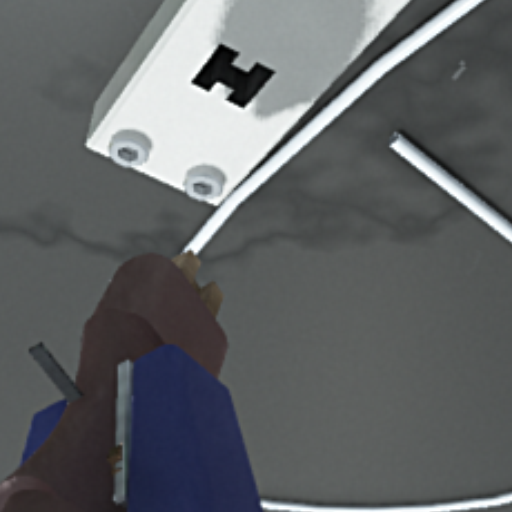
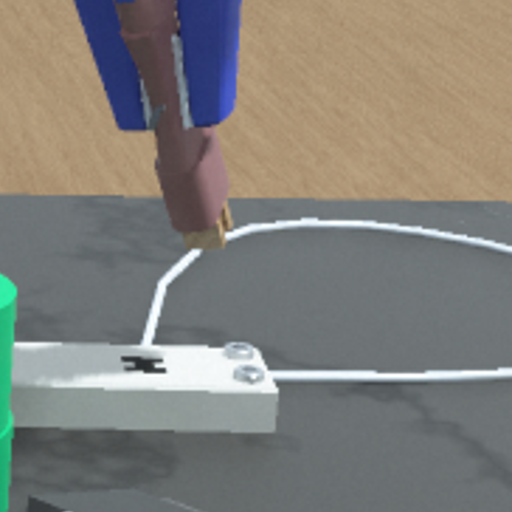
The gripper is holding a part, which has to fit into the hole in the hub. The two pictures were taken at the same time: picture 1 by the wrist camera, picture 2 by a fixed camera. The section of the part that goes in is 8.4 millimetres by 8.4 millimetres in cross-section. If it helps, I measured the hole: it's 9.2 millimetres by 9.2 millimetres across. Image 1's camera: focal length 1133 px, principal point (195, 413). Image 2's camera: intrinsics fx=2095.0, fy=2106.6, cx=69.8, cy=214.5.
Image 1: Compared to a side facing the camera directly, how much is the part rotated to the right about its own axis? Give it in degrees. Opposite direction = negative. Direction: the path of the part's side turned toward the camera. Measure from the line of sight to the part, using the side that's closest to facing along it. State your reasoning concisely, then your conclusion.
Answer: Across its tip, its midline runs from (168, 261) to (200, 305)
Square to the camera, that would run from (158, 272) to (210, 294)
So it's rolled about 35° to the right
=> 35
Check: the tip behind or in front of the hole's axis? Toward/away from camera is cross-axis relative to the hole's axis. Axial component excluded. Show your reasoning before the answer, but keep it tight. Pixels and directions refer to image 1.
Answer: Image 1: tip at (184, 283), hole at (232, 77)
Image 2: tip at (210, 238), hole at (144, 364)
Let g be the gap along the axis, d the offset away from image 1's camera, and s the offset to the right in image 1
s ≈ -2.2 mm
In image 1 it looks 28.6 mm out along the axis: 0.71 g + 0.71 d + 0.01 s = 28.6
In image 2 it looks 11.9 mm across the axis (right is positive): 0.85 d - 0.52 s = 11.9
Solving: g = 27.7 mm, d = 12.7 mm
=> behind
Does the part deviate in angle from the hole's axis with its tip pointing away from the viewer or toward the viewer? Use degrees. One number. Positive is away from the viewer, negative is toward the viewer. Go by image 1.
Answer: 25
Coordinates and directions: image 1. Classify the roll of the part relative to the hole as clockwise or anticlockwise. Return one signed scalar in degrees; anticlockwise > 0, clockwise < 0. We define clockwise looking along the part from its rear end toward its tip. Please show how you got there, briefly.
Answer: Across its tip, its midline runs from (168, 261) to (200, 305)
Matched to the hole, that would run from (161, 267) to (207, 298)
So it's rolled about 23° clockwise
=> -23
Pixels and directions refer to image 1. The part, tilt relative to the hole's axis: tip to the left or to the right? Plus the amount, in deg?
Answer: 7 deg right
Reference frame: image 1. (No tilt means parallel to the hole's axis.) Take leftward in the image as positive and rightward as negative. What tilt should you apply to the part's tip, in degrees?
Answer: 7°
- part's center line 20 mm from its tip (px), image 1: (152, 357)
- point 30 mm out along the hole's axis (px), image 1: (207, 244)
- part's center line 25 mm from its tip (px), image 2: (183, 142)
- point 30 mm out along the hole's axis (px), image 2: (154, 230)
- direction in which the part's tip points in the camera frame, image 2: [0.25, 0.79, 0.56]
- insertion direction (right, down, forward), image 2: [-0.06, 0.95, 0.29]
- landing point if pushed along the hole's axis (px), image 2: (199, 361)
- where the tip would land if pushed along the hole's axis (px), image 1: (208, 134)
